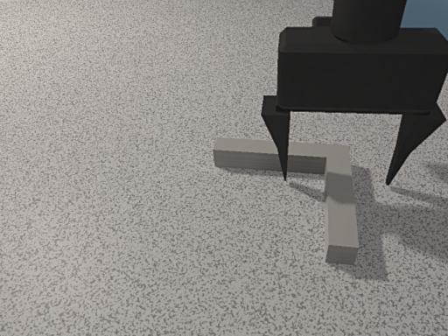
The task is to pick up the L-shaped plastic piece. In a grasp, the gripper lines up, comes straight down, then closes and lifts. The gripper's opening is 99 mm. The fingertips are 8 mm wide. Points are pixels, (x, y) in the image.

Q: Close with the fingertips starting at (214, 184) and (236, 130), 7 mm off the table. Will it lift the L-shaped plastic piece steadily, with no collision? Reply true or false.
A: true
